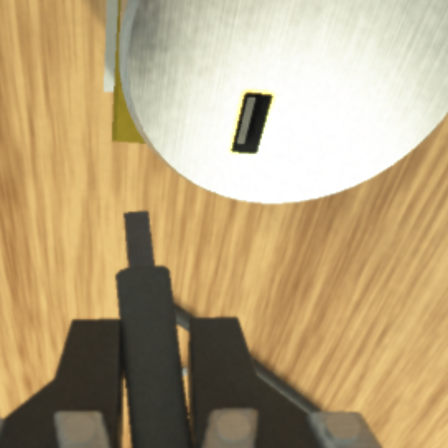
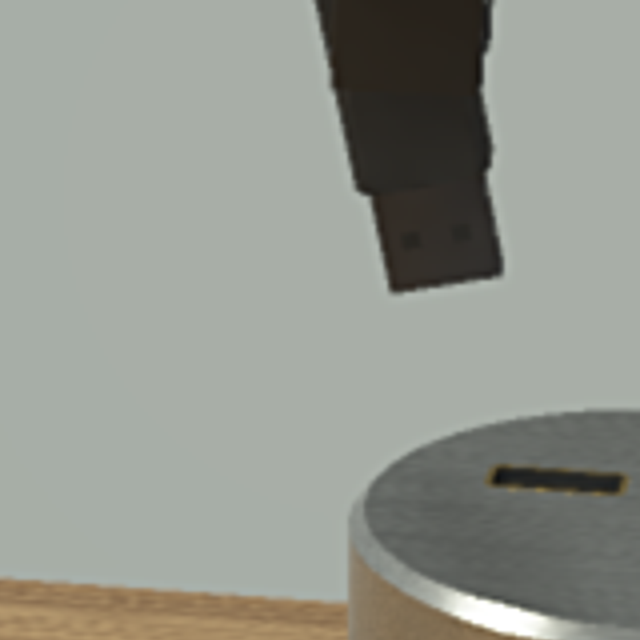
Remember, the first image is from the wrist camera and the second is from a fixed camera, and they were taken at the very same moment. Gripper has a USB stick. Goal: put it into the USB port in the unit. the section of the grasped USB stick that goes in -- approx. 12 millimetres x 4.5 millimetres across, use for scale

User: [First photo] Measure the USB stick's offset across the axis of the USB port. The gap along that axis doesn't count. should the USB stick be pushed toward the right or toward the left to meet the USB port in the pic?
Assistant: toward the right
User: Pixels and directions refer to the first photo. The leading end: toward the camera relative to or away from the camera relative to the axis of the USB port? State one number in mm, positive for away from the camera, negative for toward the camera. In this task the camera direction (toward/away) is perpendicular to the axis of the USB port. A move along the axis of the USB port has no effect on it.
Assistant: 10.2
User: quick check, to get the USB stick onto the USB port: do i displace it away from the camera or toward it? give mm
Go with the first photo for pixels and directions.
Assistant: toward the camera, 10.2 mm
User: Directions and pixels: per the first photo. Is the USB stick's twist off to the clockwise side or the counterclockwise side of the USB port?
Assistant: counterclockwise
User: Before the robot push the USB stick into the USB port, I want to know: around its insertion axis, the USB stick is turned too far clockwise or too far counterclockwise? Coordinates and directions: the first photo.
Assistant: Too far counterclockwise
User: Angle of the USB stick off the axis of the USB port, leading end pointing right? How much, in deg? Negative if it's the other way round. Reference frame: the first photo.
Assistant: -4
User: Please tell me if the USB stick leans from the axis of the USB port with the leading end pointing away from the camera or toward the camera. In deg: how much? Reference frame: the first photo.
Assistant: 12° toward
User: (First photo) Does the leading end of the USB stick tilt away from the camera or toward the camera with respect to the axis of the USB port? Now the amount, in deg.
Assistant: 12° toward
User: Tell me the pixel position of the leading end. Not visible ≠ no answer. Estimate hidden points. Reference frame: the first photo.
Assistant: (136, 230)
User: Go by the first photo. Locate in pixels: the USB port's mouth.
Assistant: (251, 124)
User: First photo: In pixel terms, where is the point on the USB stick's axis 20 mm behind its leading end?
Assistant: (147, 326)
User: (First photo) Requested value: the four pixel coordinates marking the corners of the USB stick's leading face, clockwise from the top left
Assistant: (123, 211), (148, 209), (148, 246), (126, 248)
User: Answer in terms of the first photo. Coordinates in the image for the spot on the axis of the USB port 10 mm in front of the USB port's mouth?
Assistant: (256, 160)
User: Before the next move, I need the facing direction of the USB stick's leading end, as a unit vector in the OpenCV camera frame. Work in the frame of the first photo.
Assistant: [-0.10, -0.92, 0.37]
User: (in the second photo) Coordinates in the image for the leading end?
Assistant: (447, 278)
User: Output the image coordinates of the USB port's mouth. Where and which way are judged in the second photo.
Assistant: (557, 480)
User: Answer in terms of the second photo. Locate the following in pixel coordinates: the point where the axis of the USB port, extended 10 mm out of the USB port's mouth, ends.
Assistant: (559, 384)
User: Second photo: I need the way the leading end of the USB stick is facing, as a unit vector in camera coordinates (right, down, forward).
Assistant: [0.19, 0.92, 0.34]
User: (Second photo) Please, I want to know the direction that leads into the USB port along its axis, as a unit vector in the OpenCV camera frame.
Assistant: [-0.01, 0.96, 0.27]
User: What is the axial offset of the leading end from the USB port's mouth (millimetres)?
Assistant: 14.0
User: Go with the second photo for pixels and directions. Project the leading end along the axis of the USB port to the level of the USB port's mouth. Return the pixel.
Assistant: (445, 405)
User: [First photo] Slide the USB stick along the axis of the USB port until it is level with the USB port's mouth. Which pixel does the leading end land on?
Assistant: (137, 179)
